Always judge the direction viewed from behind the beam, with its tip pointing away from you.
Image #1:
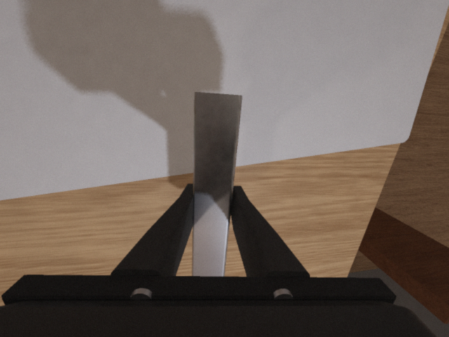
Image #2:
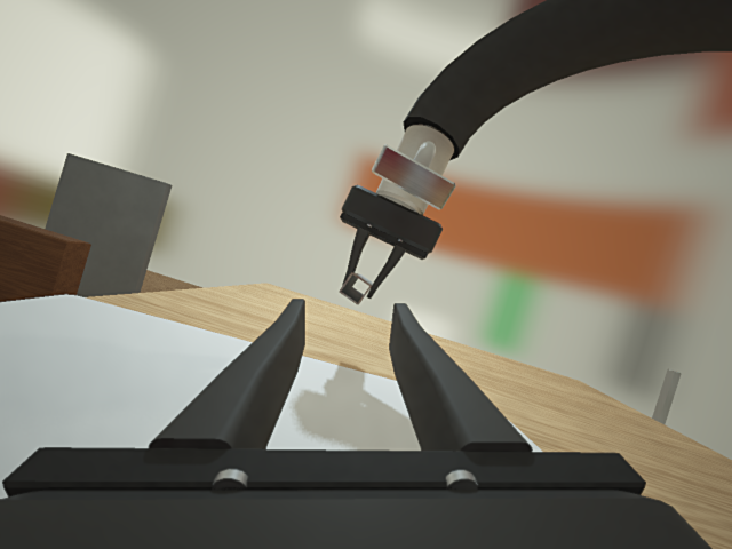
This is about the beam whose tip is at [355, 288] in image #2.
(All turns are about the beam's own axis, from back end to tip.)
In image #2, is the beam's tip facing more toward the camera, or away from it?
toward
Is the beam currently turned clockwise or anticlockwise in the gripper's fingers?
anticlockwise
